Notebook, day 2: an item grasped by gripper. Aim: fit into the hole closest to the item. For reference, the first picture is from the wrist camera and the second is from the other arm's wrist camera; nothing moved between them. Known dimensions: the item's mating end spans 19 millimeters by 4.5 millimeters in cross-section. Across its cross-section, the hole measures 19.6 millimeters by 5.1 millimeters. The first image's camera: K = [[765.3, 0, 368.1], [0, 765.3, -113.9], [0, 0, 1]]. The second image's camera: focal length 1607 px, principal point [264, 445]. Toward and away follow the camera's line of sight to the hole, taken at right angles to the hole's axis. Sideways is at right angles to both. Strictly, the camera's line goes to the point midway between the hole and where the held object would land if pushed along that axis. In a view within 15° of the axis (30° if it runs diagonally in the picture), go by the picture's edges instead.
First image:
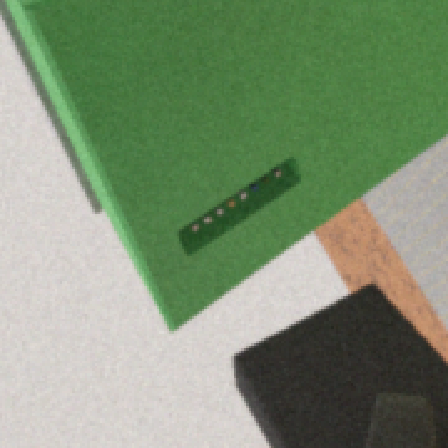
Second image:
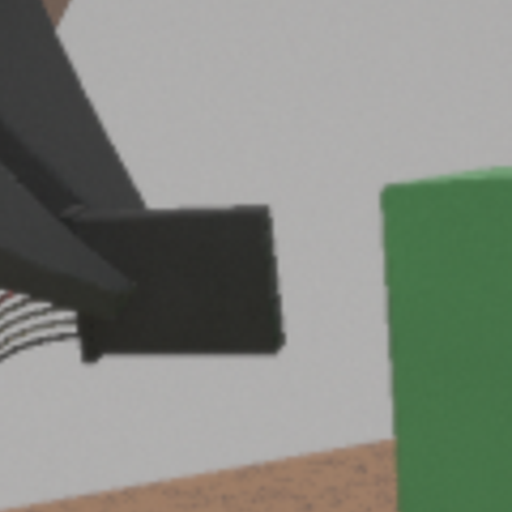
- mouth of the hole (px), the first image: [242, 205]
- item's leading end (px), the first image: [307, 330]
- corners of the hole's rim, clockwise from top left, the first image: [176, 232], [293, 154], [302, 180], [187, 258]
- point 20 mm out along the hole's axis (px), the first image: [310, 287]
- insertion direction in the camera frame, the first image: [-0.56, -0.18, 0.81]
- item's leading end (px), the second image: [274, 280]
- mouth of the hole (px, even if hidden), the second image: [467, 299]
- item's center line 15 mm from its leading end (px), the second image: [164, 283]
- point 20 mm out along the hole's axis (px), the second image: [311, 306]
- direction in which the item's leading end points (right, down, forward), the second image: [0.96, 0.01, -0.29]
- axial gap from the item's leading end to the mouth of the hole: 24.8 mm
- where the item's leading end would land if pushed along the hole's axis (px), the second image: [466, 271]
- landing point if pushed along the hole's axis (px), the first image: [221, 219]

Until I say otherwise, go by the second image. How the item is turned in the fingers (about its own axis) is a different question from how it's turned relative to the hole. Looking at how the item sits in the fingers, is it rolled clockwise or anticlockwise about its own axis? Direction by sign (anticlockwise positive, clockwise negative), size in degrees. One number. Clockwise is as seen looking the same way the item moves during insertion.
0

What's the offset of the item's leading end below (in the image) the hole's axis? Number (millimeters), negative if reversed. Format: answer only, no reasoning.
-3.4

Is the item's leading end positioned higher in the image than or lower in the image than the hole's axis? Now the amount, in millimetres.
higher, 3.4 mm

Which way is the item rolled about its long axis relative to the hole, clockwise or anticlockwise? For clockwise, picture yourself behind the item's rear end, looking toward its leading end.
clockwise

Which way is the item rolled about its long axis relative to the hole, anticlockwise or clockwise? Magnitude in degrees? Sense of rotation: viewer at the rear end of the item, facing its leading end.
clockwise, 13°
